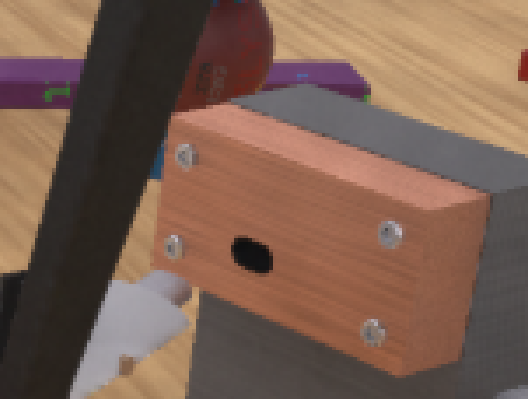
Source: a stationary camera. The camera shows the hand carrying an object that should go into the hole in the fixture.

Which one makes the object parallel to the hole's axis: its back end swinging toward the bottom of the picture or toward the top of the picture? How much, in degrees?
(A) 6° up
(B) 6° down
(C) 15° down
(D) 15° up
D

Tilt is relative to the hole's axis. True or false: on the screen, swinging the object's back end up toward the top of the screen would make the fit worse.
False

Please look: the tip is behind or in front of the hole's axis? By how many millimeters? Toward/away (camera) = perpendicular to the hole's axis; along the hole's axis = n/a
behind, 0.7 mm
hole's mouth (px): (252, 255)
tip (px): (172, 284)
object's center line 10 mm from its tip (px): (130, 312)
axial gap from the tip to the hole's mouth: 17.4 mm
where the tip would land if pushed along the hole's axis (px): (251, 264)
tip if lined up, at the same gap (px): (173, 275)
